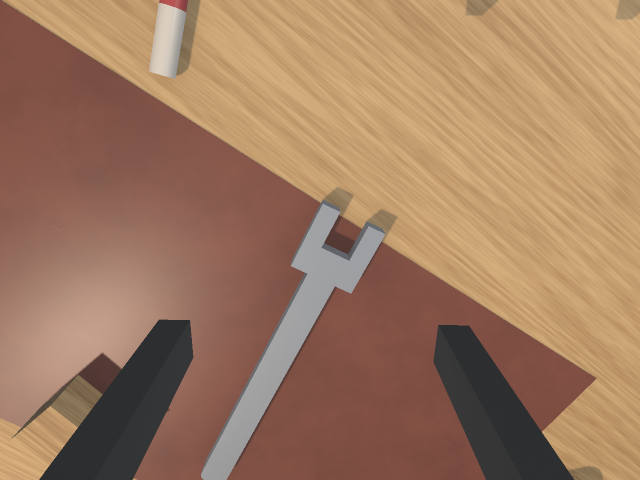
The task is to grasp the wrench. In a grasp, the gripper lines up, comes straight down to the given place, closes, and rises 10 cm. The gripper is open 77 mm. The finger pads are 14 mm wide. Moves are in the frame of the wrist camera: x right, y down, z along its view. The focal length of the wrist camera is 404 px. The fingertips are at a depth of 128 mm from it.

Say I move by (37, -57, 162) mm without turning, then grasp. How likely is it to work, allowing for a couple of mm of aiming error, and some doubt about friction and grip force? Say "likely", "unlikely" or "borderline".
unlikely
